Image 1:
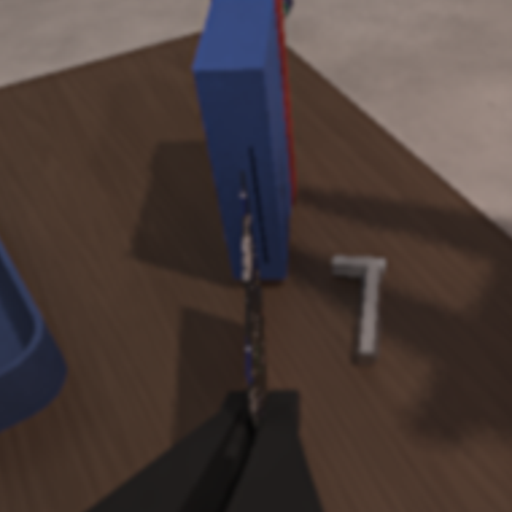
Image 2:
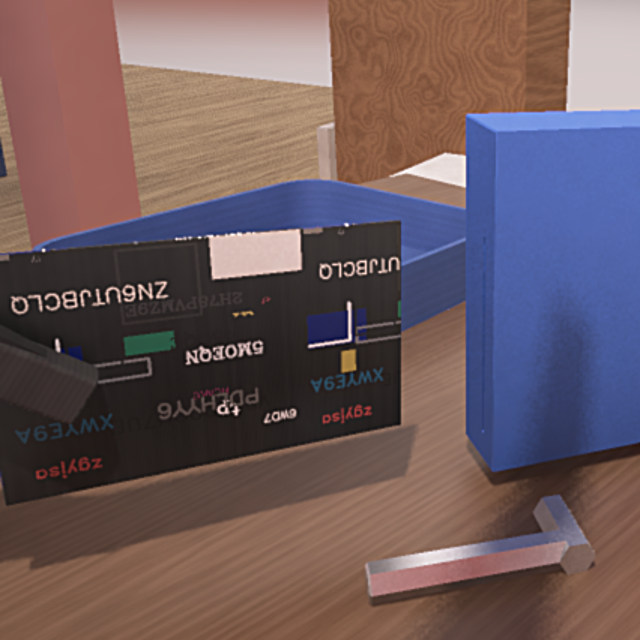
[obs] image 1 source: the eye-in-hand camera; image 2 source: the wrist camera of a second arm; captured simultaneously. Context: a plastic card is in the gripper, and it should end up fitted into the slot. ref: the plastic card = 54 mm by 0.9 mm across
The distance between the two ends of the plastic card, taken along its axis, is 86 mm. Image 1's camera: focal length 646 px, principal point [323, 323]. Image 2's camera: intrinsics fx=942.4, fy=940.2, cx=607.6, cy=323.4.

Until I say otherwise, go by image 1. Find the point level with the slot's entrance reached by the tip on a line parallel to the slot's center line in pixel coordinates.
[257, 197]

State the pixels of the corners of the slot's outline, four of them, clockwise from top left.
[248, 149], [253, 148], [268, 262], [264, 262]

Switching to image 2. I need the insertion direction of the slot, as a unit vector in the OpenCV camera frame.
[0.89, -0.12, 0.44]

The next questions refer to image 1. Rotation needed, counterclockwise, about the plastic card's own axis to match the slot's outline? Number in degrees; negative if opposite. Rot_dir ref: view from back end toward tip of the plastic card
0

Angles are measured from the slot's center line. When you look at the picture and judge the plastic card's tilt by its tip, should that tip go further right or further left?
The tip should go further right.

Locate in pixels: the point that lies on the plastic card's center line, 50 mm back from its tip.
[257, 350]

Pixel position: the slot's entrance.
[259, 210]

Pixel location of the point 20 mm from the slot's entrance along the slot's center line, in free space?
[255, 247]

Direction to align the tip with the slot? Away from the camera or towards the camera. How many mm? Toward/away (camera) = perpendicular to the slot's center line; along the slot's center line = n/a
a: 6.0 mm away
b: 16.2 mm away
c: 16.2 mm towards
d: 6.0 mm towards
a

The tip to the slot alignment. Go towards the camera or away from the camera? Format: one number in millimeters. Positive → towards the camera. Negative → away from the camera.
-6.0

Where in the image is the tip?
[252, 237]

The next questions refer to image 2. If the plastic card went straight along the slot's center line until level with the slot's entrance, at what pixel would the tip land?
[483, 316]

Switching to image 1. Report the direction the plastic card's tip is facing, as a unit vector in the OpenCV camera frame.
[-0.10, -0.73, 0.67]

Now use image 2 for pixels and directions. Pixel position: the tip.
[400, 326]

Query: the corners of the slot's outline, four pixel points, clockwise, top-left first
[483, 240], [485, 241], [483, 429], [482, 427]

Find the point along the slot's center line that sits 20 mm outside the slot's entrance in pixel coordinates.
[407, 348]

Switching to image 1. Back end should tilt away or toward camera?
away

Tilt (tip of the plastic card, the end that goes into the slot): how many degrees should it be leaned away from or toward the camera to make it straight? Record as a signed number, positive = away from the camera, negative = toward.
-3°

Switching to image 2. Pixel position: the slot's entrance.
[483, 338]

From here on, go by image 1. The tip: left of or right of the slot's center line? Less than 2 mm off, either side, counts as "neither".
neither
